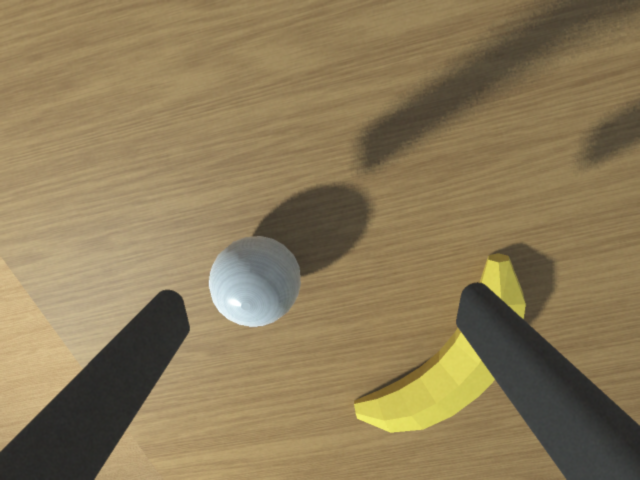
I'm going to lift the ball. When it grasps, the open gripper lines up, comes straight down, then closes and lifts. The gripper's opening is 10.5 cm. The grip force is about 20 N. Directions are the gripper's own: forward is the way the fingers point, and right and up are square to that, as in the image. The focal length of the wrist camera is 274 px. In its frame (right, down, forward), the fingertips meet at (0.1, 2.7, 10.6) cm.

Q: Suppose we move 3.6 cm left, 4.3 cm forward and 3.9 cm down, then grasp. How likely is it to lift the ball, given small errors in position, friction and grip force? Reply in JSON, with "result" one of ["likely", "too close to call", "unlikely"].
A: {"result": "unlikely"}

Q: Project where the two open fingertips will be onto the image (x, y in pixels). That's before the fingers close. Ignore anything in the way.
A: (172, 324) and (351, 320)

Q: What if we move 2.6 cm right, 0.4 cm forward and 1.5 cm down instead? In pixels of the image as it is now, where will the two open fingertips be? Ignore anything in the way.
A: (259, 335) and (508, 329)

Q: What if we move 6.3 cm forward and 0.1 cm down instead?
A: (233, 251) and (408, 247)
